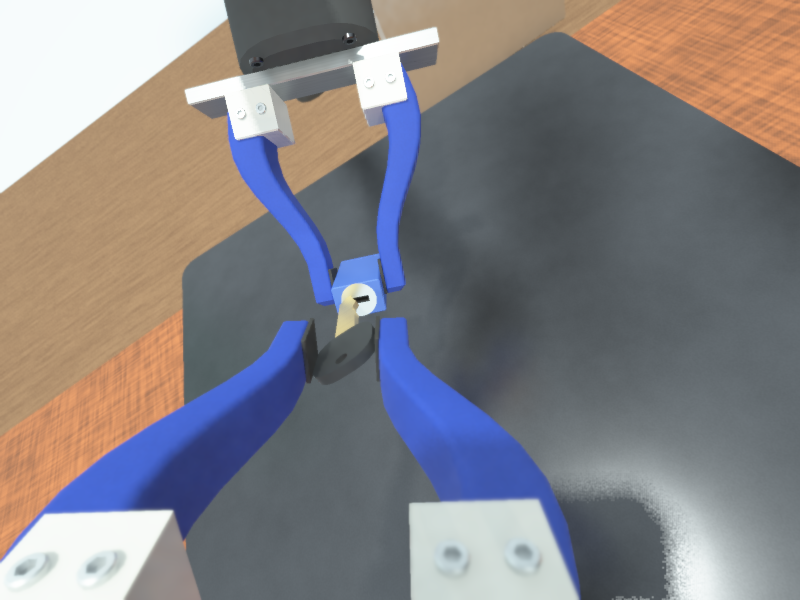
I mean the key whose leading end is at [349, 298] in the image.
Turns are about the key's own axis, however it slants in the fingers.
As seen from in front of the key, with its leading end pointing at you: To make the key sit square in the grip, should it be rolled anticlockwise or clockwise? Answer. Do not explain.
anticlockwise
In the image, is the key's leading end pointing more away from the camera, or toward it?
away
